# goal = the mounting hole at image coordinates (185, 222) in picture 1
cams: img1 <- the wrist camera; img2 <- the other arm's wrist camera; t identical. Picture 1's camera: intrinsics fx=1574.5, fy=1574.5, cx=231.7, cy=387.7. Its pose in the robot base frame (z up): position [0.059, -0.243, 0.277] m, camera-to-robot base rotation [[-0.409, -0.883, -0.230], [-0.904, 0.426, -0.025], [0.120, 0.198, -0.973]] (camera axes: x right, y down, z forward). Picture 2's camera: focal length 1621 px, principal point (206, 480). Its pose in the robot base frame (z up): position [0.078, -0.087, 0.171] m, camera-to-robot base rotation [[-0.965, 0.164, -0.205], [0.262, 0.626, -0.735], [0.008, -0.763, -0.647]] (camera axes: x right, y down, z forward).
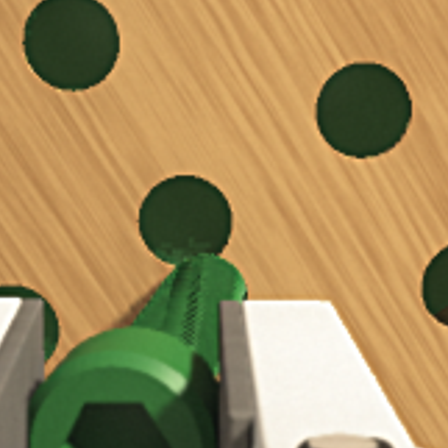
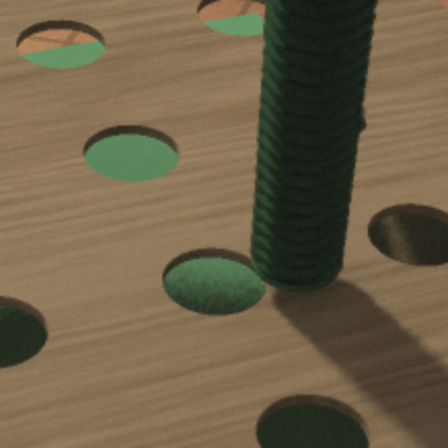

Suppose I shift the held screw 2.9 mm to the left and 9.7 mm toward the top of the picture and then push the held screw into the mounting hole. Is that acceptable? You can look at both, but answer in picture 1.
Not yet. Swing the held screw's tail end 7° to the right, pivoting on its tip. Then make that move, and push it straight in.
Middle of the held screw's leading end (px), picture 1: (206, 294)
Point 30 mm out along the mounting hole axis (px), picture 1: (184, 261)
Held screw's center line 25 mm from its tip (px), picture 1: (184, 333)
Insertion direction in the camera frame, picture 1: [-0.02, -0.26, 0.97]
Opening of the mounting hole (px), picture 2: (214, 280)
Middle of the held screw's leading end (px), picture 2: (296, 260)
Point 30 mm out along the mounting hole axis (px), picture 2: (229, 72)
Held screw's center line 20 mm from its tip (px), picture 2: (308, 137)
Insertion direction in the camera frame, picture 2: [-0.05, 0.69, 0.72]
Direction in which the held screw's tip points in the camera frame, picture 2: [-0.03, 0.60, 0.80]
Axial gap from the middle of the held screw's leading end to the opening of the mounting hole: 2.7 mm
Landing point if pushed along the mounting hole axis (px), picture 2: (294, 277)
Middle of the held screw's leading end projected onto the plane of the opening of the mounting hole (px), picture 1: (206, 291)

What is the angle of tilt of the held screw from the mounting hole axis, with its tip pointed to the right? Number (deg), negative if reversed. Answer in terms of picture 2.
1

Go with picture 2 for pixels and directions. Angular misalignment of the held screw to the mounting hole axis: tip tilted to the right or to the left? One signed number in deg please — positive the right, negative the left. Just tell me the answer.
1
